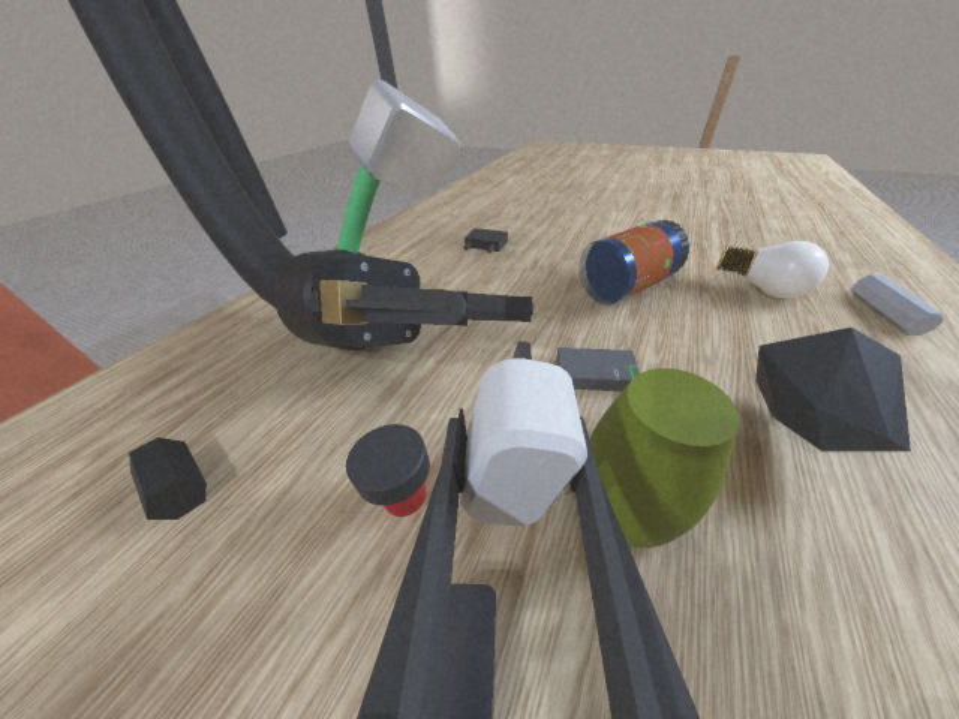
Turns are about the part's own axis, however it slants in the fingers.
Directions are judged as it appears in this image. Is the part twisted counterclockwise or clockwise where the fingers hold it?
Clockwise
